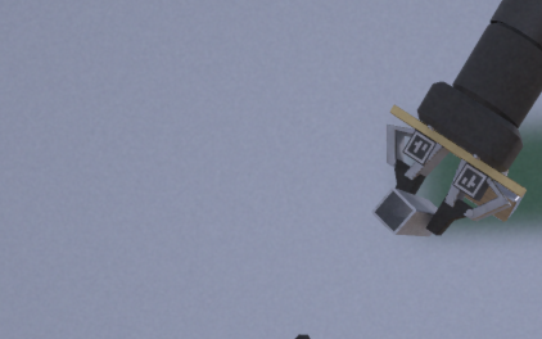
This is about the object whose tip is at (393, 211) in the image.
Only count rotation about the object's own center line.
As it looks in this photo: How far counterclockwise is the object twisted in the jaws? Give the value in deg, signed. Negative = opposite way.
-10
